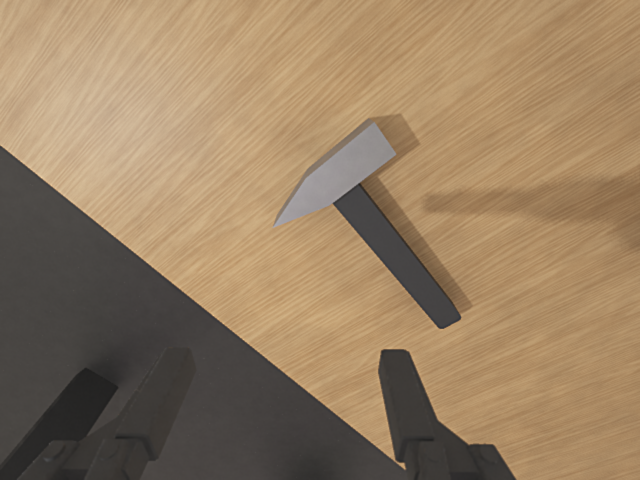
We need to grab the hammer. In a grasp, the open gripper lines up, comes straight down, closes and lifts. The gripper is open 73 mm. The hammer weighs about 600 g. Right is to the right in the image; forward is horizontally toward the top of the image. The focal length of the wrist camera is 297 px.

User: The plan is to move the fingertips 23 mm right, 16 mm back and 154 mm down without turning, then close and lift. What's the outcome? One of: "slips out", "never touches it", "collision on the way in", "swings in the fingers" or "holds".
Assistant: collision on the way in

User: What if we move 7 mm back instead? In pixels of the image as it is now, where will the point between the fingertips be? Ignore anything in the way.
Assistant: (287, 372)

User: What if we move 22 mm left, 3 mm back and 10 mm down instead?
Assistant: (237, 346)
